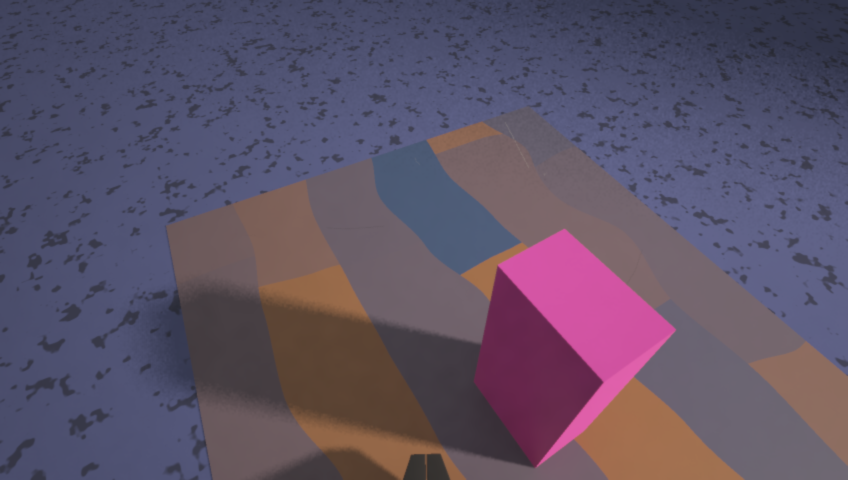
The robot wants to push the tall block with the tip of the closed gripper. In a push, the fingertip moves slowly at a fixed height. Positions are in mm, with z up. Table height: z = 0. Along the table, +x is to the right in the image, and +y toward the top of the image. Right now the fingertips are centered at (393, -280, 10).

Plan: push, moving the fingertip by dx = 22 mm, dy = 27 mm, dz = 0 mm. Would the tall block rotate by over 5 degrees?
Yes.

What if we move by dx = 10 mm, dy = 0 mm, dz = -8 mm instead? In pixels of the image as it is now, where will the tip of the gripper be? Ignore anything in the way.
(459, 475)

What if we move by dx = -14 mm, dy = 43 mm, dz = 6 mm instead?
(384, 325)

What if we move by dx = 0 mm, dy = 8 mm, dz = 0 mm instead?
(426, 441)
